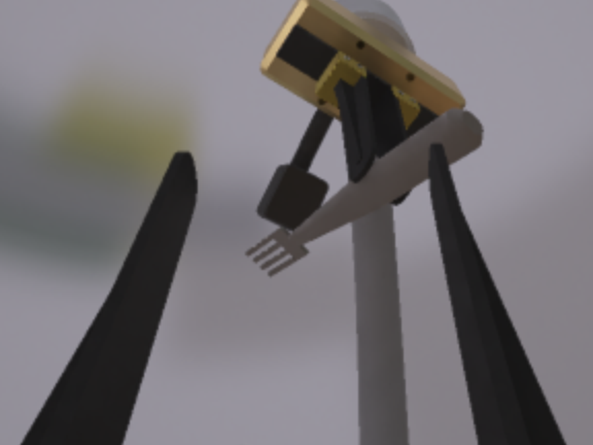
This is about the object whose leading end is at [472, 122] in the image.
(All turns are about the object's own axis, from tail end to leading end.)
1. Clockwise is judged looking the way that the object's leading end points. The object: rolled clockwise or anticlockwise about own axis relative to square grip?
Anticlockwise
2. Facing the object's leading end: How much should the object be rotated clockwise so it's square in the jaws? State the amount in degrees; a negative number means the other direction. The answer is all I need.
-15.2
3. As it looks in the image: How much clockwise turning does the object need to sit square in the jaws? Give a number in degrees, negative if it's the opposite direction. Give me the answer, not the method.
-15.2
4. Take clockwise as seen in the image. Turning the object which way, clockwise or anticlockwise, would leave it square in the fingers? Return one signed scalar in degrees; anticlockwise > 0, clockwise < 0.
15.2
